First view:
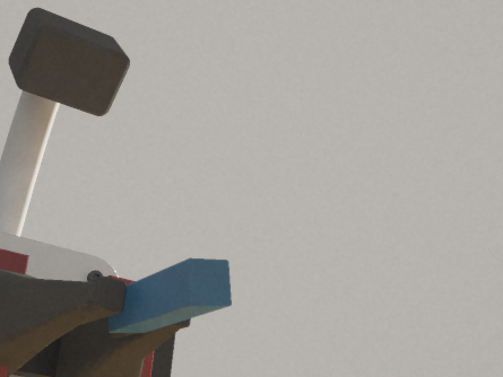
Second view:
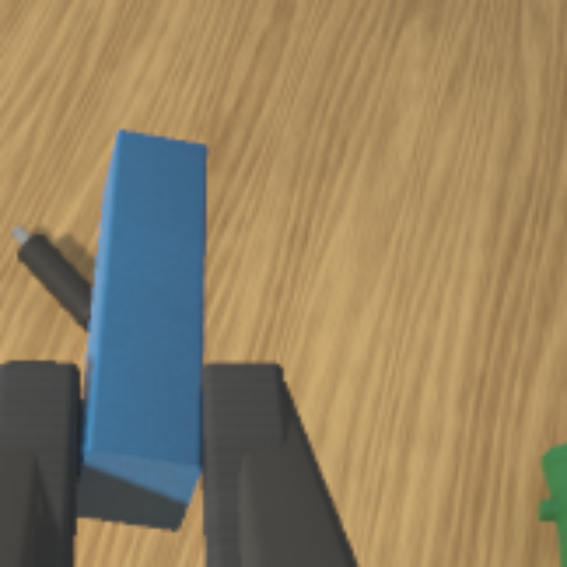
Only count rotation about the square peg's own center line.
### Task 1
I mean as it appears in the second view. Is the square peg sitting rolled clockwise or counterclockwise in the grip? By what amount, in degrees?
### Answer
clockwise, 10°

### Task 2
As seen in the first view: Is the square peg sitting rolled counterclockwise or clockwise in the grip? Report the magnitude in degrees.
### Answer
counterclockwise, 10°

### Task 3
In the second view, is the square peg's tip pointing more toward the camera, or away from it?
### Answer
away

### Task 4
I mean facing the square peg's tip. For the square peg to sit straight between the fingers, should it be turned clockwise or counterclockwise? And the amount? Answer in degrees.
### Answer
clockwise, 10°

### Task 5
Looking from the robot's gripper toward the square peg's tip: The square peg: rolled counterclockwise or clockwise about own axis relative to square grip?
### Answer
clockwise
